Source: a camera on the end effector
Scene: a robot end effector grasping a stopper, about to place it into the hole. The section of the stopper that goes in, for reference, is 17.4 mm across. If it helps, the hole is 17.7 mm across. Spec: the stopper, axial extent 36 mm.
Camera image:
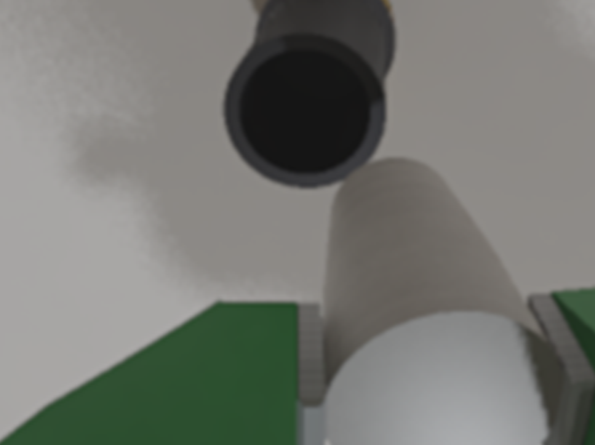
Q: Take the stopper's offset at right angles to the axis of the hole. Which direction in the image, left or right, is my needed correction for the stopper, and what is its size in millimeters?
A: Left, 12.3 mm
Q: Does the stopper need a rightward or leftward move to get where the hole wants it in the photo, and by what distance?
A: Leftward, 12.3 mm
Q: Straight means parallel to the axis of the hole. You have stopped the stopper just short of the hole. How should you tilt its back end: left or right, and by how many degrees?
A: Left, 6°
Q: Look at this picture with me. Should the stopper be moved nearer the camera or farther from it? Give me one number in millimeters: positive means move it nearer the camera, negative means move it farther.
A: +6.0 mm
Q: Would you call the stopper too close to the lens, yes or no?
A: No
